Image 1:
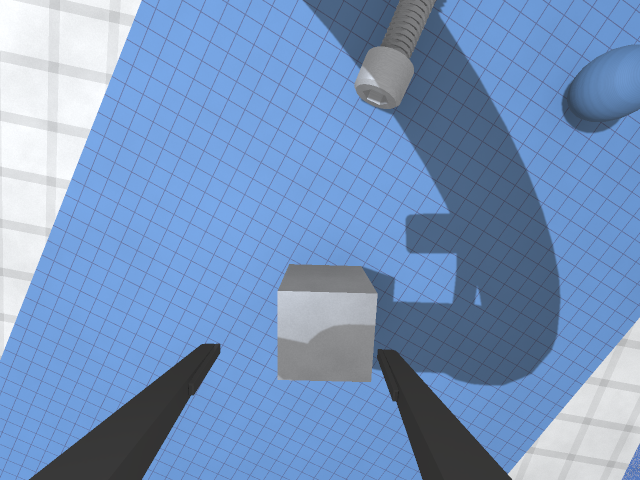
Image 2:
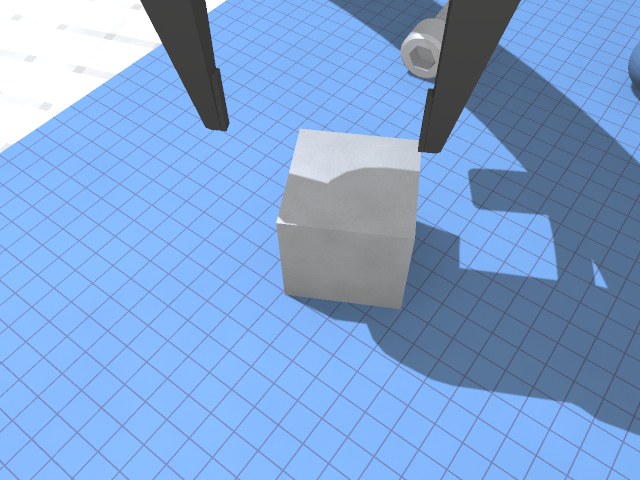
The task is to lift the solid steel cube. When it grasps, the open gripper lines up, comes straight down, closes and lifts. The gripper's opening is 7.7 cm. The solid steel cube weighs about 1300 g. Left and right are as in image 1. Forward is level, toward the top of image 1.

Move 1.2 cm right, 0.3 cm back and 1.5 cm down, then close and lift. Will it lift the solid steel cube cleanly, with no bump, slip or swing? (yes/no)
no
